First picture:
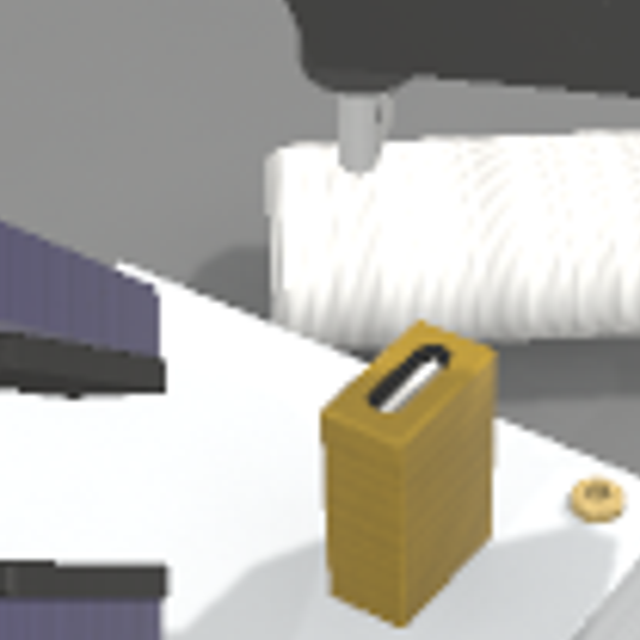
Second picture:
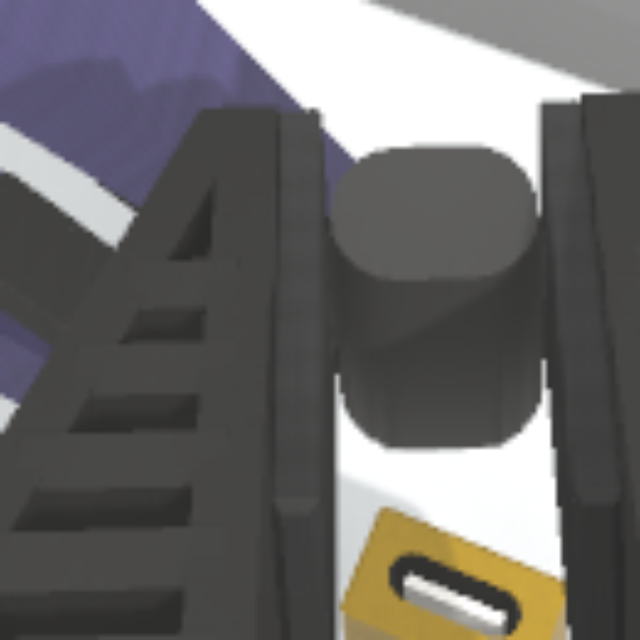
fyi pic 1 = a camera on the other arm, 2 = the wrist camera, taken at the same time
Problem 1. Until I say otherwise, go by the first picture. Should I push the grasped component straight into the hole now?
Not yet. Roll the grasped component 24.1 degrees clockwise, as seen from its top. Move the grasped component 3 mm right. Then slide it straight in.
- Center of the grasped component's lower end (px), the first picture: (366, 142)
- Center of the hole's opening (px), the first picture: (409, 377)
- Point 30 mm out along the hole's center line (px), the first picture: (405, 14)
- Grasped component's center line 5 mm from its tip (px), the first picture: (365, 78)
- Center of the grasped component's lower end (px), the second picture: (443, 429)
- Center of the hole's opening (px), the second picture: (454, 595)
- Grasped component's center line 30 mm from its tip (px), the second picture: (434, 211)
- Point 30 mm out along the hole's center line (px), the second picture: (447, 409)
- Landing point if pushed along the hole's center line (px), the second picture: (448, 551)
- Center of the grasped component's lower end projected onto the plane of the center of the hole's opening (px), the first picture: (372, 375)
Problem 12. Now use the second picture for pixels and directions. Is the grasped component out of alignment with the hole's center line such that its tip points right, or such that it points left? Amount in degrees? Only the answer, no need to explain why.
Right, 0.1 degrees
